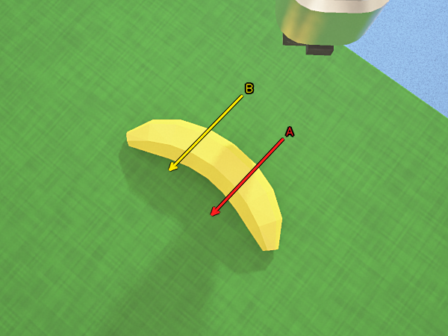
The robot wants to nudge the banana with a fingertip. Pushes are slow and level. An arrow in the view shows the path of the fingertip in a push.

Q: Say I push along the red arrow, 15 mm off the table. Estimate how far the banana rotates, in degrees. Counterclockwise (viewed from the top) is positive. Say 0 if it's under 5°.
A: -45
